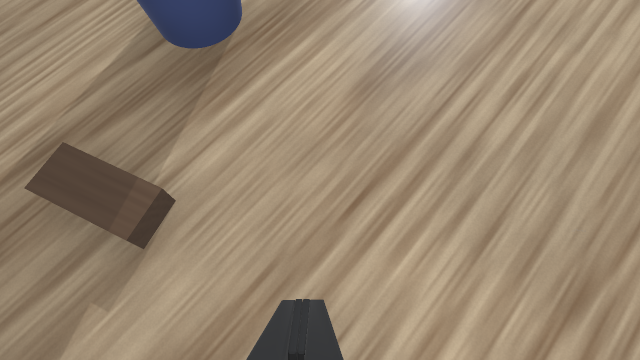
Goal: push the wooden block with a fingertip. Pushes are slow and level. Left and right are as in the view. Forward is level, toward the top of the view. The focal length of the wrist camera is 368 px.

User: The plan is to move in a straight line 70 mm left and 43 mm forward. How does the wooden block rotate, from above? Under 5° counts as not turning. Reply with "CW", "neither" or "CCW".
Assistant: CCW

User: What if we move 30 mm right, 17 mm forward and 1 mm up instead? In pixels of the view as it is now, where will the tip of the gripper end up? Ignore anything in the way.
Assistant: (386, 256)
